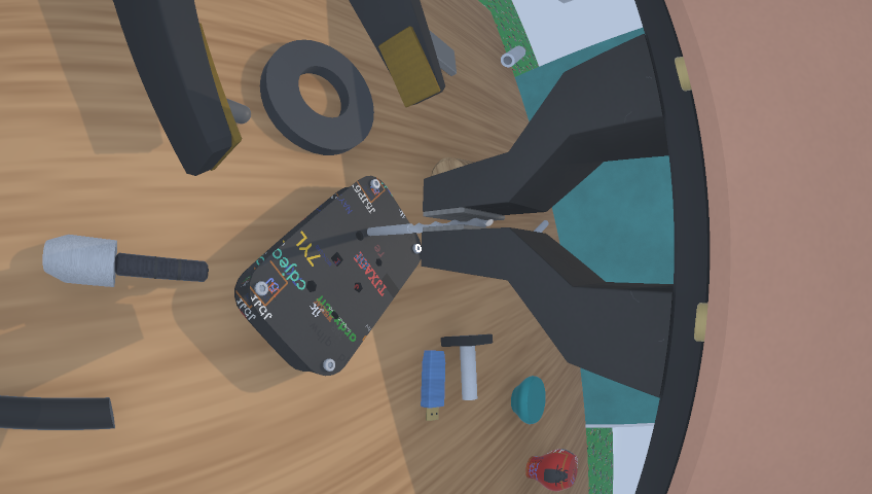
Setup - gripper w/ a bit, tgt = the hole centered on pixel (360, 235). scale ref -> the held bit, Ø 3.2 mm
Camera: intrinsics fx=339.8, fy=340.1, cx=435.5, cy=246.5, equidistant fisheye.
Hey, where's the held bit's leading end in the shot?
(370, 231)
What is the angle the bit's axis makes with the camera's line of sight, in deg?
30
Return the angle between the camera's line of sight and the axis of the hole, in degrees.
40
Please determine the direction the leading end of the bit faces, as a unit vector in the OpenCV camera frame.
[-0.66, 0.01, 0.75]
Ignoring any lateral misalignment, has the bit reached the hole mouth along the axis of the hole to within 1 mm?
yes
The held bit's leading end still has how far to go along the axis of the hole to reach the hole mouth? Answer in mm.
0.5 mm
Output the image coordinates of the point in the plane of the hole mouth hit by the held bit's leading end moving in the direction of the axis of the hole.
(369, 232)
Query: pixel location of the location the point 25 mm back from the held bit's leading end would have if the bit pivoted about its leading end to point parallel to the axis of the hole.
(417, 215)
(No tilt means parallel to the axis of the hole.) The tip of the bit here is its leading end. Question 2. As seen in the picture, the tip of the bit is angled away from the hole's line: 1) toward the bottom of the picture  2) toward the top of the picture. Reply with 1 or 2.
2
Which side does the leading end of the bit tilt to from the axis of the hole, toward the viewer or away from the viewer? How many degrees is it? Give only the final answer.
13 degrees away
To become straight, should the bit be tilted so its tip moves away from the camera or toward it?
It should be tilted so its tip moves toward the camera.
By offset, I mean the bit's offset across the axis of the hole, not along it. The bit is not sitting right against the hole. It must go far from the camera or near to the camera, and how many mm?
Near to the camera, by 5.0 mm.
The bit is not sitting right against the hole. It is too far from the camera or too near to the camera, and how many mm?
Too far from the camera, by 5.0 mm.
